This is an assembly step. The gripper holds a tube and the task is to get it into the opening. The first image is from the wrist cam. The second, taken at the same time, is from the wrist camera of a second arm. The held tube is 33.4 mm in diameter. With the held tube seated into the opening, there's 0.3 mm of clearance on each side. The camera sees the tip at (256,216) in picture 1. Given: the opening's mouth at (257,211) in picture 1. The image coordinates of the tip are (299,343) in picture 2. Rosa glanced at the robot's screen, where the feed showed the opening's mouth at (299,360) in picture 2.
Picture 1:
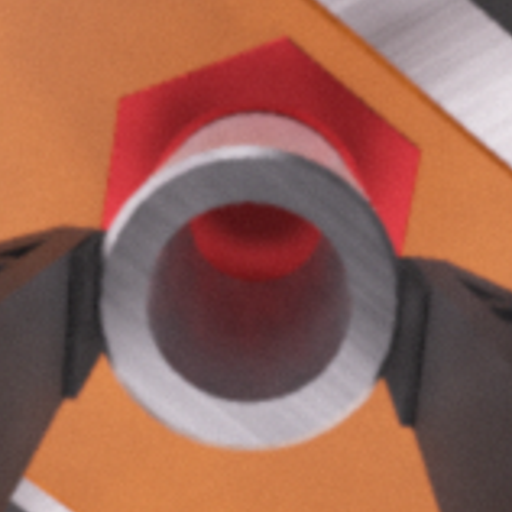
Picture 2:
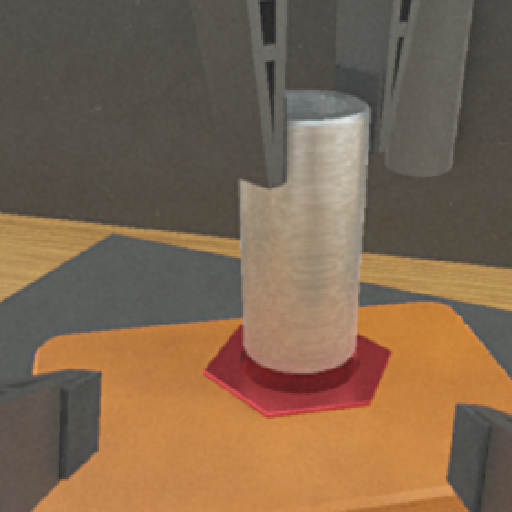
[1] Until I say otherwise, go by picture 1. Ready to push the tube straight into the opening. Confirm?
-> Yes. It's lined up and straight, so push it straight in.
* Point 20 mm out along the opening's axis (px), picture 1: (255,228)
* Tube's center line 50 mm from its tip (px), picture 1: (251,271)
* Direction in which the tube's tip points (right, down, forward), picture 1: [-0.03, -0.18, 0.98]
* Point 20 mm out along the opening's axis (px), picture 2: (300,301)
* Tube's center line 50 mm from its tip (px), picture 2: (302,178)
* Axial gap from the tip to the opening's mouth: 6.0 mm
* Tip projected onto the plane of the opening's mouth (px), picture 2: (299,360)
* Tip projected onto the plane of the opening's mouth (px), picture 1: (257,211)
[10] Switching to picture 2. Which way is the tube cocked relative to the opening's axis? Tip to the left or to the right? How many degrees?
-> 0°
